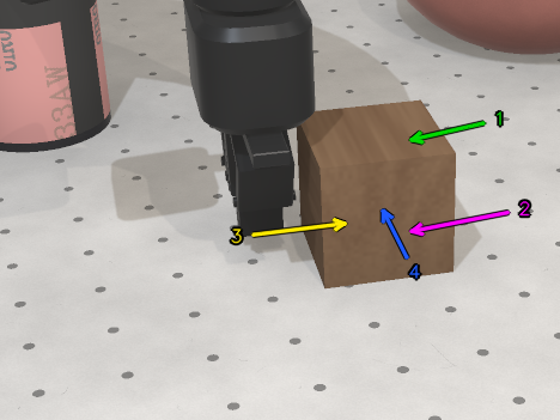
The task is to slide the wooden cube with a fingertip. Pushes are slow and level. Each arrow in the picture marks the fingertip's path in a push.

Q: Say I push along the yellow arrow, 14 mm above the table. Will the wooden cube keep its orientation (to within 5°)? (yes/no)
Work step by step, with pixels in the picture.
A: The push goes from (253, 234) to (344, 223).
In the picture, it goes mostly right.
The center of mass is at (374, 191). Projected to the push's height, it's at (374, 219).
The push's line passes through the center of mass.
Pushing right, through the center of mass, slides it with almost no turn.
Answer: yes
